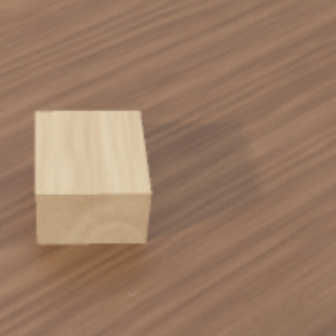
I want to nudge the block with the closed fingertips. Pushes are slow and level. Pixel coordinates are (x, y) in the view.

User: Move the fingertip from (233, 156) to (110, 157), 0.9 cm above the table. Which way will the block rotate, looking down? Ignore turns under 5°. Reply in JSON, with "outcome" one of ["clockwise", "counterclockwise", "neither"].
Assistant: {"outcome": "counterclockwise"}

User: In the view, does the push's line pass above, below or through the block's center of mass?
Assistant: Above it

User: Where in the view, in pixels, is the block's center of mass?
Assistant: (89, 175)

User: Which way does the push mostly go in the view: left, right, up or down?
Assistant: left
